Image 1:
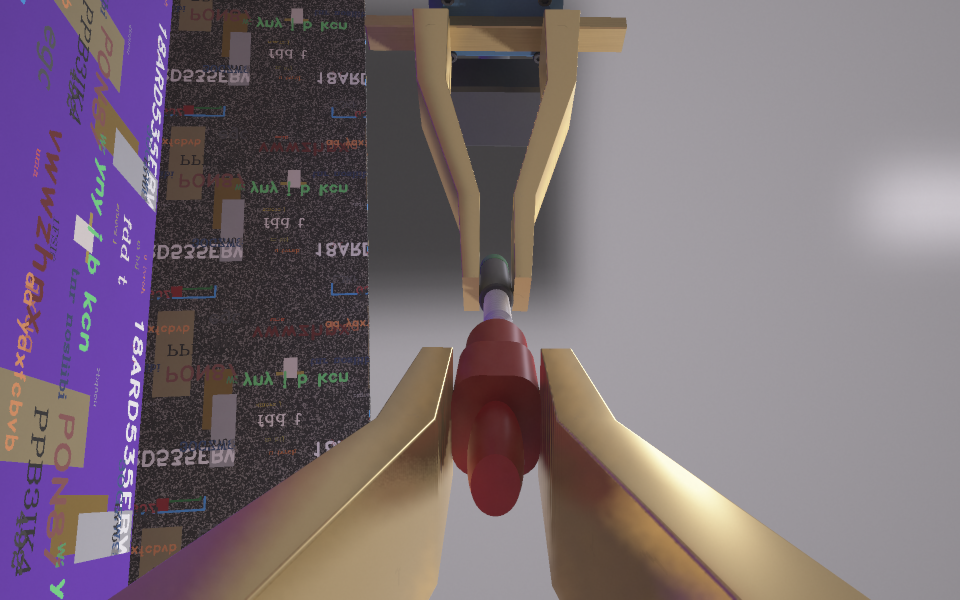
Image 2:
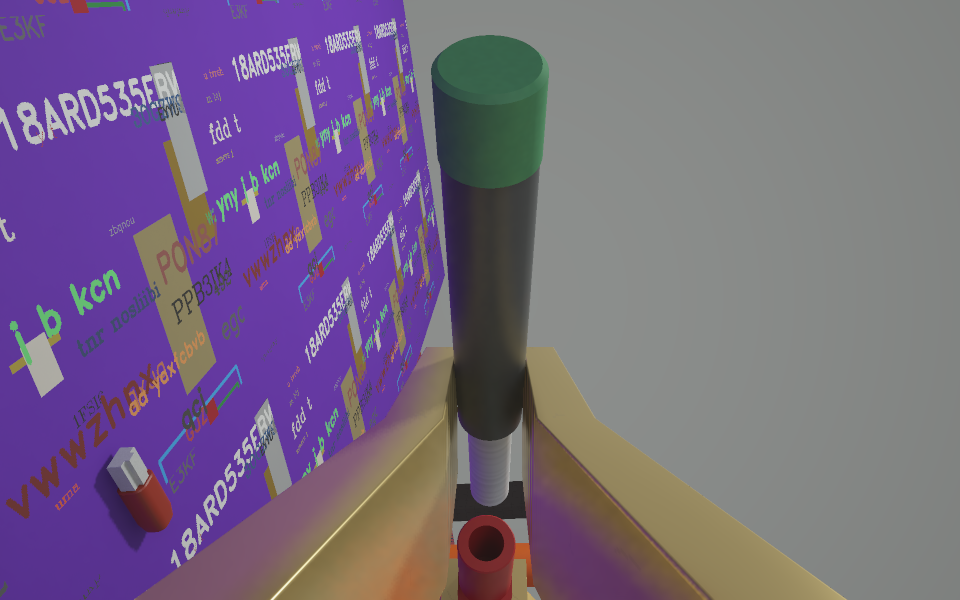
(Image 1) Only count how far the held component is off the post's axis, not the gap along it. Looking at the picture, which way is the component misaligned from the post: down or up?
Up
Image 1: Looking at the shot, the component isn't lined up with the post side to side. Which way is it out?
Left
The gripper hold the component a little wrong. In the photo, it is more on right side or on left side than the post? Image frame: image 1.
Left side
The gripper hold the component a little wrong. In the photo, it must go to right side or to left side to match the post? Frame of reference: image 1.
Right side
